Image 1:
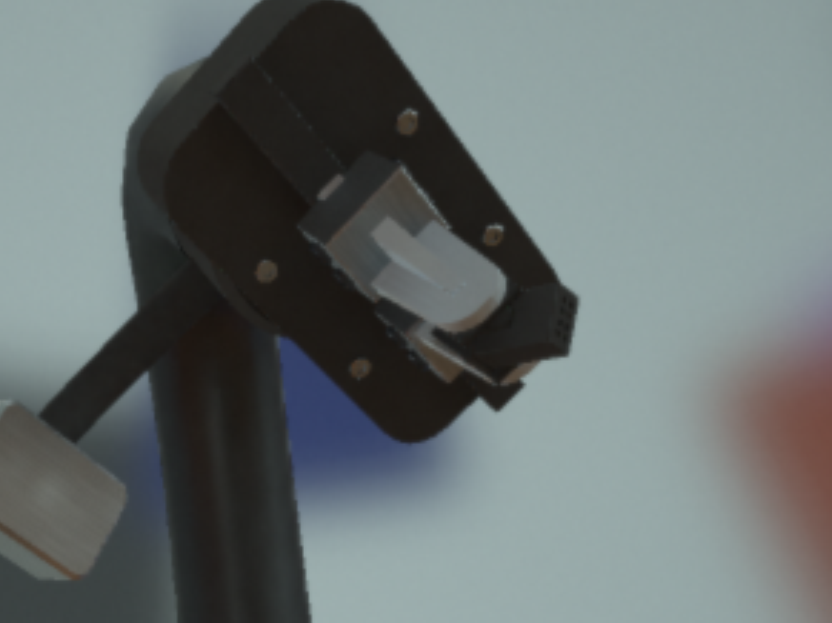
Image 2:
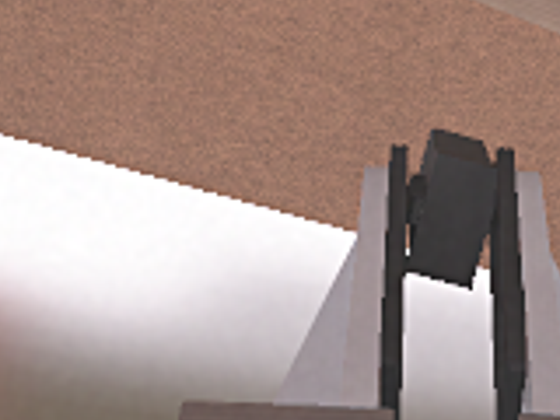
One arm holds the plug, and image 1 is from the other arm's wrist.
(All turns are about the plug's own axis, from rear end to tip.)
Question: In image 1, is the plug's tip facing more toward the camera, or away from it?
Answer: toward
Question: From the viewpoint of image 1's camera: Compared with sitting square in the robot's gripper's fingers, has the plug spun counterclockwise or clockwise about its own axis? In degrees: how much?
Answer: counterclockwise, 14°
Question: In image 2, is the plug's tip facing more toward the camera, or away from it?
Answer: away
